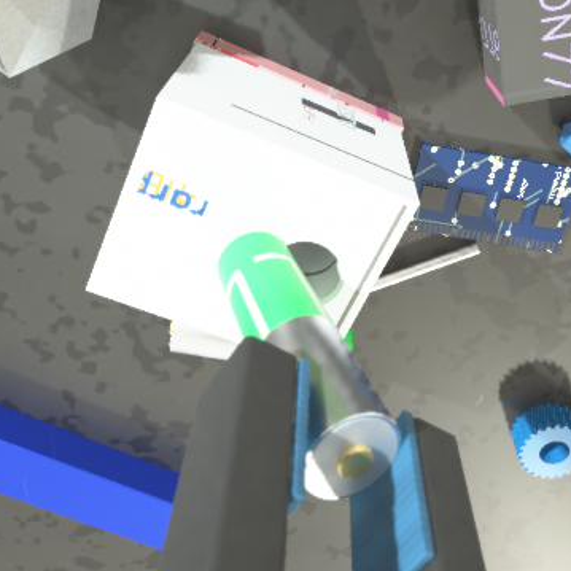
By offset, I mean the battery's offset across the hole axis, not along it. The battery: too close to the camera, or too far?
Too close
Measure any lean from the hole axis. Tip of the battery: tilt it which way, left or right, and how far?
21° to the right
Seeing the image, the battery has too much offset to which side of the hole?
The left
